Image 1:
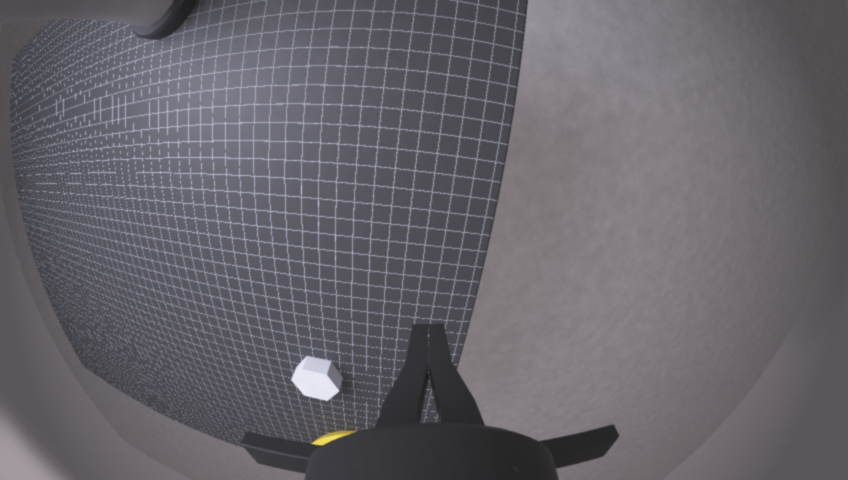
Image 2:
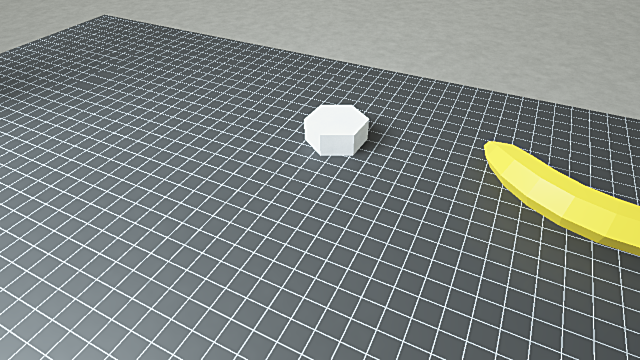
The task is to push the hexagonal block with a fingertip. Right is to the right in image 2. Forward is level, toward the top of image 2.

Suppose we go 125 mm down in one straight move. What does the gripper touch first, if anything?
The table
